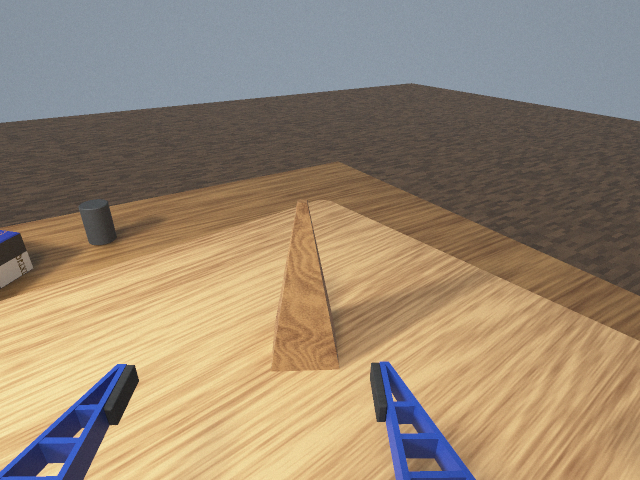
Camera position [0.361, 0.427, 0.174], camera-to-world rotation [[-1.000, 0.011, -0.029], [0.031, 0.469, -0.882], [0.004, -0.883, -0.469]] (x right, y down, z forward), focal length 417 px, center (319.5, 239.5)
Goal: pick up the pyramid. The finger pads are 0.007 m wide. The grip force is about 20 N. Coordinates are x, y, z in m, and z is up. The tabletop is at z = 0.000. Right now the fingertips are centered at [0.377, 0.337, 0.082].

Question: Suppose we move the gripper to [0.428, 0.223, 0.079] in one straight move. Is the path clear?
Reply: Yes
